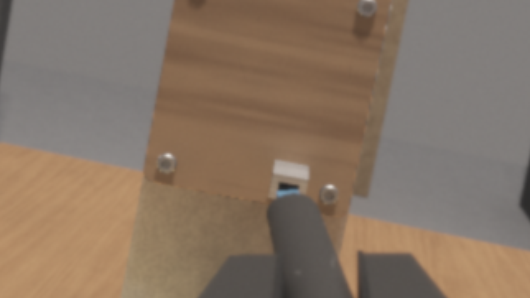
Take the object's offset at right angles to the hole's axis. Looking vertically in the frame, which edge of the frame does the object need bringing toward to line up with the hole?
The bottom edge
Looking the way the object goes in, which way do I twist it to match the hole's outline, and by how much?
Clockwise, 12°
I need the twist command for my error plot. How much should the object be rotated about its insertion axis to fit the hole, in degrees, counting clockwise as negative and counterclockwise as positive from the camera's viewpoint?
-12°
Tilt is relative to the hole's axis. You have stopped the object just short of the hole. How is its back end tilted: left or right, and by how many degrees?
Right, 6°
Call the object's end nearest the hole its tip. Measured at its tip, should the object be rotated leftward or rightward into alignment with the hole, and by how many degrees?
Rightward, 6°
